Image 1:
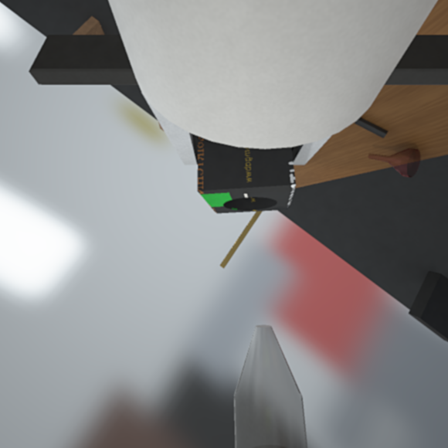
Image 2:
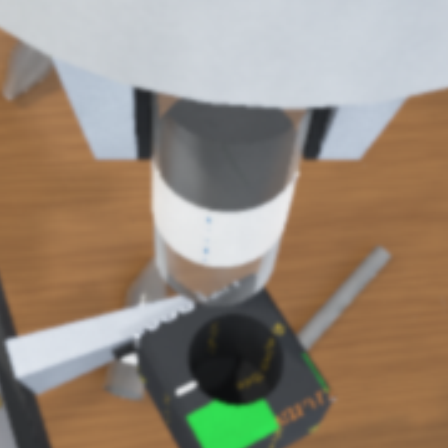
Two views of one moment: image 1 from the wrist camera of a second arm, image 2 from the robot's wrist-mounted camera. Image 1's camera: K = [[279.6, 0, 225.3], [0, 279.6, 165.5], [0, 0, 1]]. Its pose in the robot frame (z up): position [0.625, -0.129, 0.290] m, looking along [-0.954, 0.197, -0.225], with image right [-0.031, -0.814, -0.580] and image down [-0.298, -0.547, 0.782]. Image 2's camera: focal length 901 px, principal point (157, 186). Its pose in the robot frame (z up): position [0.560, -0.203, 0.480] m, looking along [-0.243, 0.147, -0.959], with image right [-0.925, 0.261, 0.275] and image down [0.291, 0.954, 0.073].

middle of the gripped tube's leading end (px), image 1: (263, 326)
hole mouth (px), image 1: (250, 204)
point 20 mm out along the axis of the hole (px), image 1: (252, 250)
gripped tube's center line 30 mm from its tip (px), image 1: (270, 432)
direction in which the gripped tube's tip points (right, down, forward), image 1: [-0.02, -0.93, 0.37]
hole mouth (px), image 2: (235, 358)
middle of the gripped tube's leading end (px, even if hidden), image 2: (210, 292)
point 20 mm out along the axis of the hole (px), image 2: (241, 331)
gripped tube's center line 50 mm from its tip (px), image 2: (223, 170)
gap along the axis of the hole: 47.3 mm
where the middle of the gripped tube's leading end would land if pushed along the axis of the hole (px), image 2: (202, 364)
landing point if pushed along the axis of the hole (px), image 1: (255, 199)
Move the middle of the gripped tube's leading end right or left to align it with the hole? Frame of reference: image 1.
left
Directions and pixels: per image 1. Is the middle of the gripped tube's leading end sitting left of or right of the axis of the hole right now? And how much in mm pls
right, 2.4 mm
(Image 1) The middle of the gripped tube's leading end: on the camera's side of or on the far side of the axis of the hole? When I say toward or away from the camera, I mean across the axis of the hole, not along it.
camera's side
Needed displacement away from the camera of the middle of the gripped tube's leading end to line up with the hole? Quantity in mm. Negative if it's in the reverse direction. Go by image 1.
8.4
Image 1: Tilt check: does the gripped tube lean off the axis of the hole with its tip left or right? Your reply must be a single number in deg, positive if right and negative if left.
0
